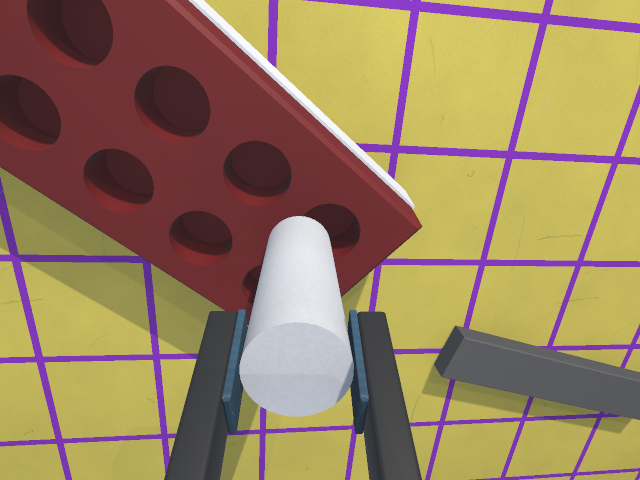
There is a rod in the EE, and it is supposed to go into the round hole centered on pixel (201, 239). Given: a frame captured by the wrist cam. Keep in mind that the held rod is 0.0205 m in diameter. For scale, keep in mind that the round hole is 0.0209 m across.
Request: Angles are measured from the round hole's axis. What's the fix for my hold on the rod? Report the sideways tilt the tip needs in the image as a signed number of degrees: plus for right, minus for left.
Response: -2.0°

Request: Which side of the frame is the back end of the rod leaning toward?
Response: Left

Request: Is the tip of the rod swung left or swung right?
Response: It's swung right.

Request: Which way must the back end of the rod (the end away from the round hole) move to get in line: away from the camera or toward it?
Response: Away from the camera

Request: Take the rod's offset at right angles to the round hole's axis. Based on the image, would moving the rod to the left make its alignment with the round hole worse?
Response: No
